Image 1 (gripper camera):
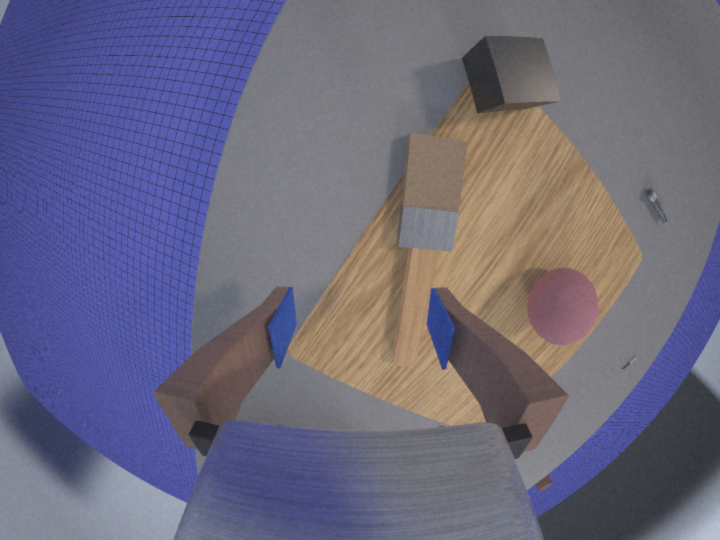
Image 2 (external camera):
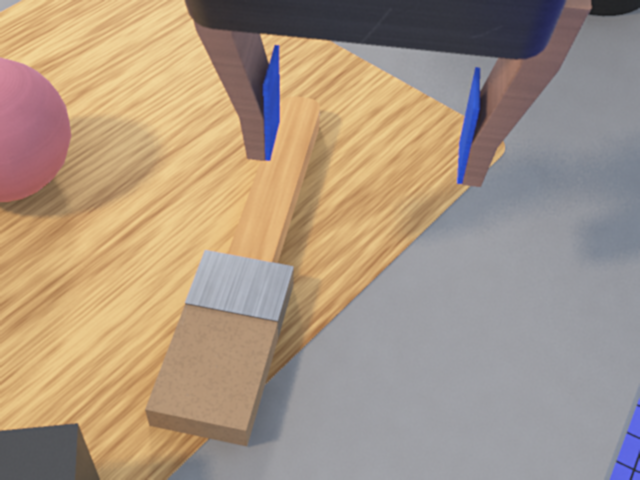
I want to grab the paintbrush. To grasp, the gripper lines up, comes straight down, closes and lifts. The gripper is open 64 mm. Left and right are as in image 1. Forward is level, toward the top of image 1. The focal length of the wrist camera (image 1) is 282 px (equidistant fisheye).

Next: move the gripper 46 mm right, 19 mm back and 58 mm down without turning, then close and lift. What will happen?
It's held firmly, and lifts cleanly.

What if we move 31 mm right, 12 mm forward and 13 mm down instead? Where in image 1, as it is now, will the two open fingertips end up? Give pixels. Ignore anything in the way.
(360, 273) and (481, 273)

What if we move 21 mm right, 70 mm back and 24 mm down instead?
(345, 379) and (439, 377)

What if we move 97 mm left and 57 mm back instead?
(171, 371) and (254, 384)

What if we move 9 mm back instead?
(296, 321) and (426, 322)

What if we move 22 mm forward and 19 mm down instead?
(299, 249) and (424, 250)

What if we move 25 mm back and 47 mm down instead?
(313, 304) and (410, 305)

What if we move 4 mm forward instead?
(293, 299) and (428, 300)

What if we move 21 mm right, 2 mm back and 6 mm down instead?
(339, 303) and (464, 303)
